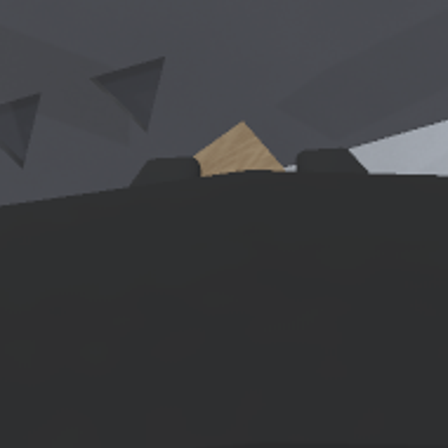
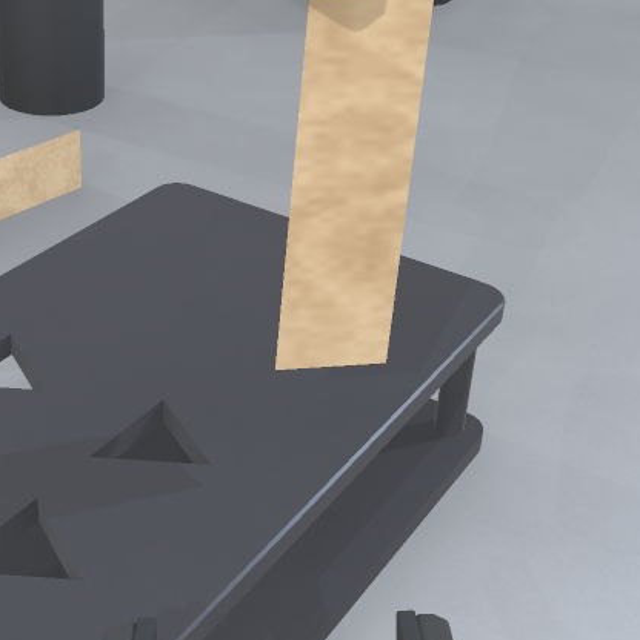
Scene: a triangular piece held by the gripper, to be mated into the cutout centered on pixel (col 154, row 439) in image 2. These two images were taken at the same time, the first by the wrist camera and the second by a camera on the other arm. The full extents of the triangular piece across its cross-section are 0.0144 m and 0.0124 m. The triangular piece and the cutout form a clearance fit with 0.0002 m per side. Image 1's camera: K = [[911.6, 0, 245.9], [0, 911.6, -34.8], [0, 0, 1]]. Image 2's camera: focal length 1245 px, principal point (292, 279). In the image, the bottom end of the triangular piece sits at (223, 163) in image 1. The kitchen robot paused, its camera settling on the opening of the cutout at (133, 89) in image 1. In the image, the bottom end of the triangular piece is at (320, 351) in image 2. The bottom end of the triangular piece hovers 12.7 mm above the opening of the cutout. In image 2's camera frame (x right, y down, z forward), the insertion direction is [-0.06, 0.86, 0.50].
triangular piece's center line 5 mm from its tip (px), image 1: (225, 168)
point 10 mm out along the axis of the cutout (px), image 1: (127, 97)
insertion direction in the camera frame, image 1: [-0.01, -0.02, 1.00]
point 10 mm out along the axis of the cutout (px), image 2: (155, 374)
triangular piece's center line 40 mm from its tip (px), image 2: (354, 34)
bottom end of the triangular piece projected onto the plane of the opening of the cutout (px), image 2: (313, 432)
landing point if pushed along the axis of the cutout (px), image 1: (224, 148)
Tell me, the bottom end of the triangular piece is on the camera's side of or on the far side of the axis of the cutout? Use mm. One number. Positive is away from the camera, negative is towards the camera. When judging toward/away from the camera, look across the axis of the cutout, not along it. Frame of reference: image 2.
2.9
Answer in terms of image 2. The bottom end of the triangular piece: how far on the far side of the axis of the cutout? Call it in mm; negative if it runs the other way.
2.9
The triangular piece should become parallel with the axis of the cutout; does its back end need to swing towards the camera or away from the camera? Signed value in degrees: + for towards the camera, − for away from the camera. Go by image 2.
7
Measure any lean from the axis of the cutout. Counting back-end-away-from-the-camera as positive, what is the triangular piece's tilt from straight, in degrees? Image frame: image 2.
7 degrees
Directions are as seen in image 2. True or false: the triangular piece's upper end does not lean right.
false
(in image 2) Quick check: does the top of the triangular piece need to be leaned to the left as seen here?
Yes.
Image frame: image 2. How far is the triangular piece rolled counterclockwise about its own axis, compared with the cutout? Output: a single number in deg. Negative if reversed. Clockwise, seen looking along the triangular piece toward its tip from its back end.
18
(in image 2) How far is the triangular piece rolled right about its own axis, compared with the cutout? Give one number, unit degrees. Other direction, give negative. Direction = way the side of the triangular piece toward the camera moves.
18
